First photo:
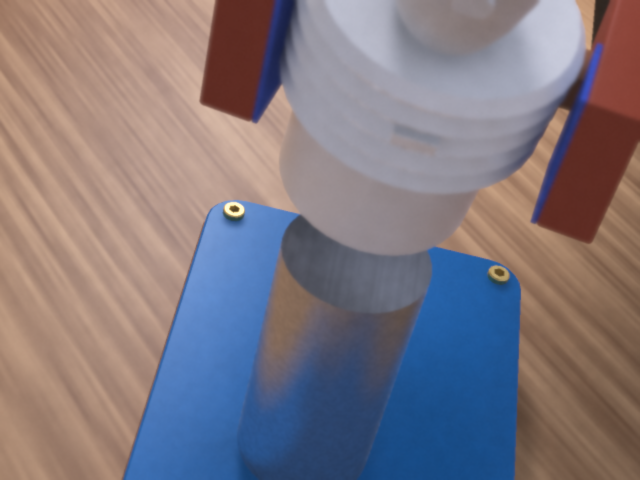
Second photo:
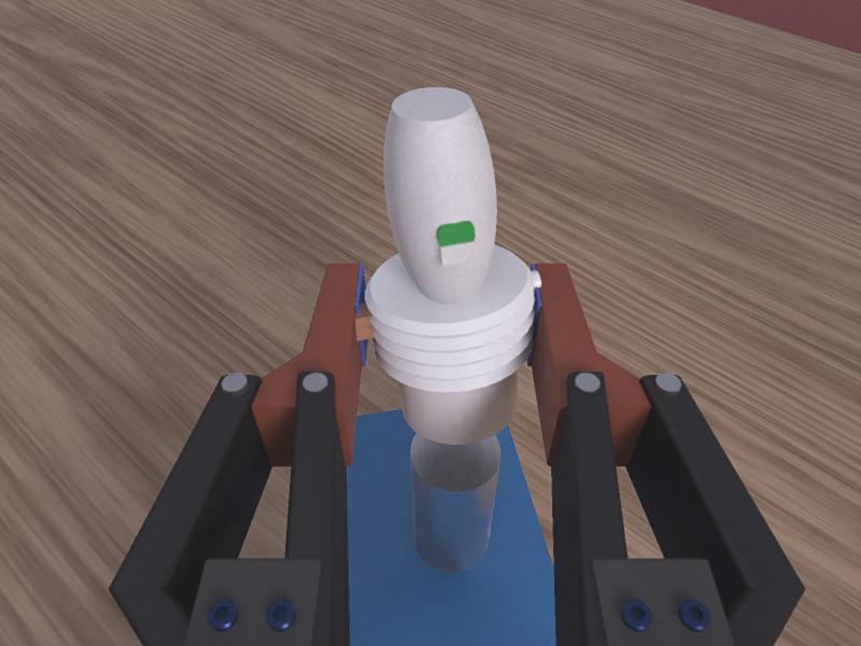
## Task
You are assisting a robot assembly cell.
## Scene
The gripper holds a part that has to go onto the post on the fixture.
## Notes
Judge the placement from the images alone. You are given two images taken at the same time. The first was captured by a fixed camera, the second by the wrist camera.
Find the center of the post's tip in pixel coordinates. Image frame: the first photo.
[357, 256]
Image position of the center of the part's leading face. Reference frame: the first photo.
[375, 174]
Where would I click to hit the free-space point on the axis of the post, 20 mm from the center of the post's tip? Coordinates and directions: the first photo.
[384, 162]
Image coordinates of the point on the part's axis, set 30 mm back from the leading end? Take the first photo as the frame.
[434, 35]
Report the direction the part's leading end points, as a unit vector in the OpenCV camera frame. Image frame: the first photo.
[-0.22, 0.57, 0.79]
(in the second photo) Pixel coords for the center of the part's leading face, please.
[459, 402]
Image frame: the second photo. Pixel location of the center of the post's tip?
[455, 451]
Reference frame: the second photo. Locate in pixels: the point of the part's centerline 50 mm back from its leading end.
[443, 225]
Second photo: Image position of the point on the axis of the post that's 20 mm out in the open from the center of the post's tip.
[457, 406]
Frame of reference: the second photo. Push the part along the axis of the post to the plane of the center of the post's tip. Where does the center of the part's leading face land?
[457, 444]
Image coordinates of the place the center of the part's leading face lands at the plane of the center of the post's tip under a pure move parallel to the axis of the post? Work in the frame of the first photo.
[349, 263]
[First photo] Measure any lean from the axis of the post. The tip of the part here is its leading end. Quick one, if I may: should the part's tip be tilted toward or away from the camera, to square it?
Toward
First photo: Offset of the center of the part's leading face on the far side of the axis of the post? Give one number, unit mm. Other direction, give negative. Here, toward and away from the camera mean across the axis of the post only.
-2
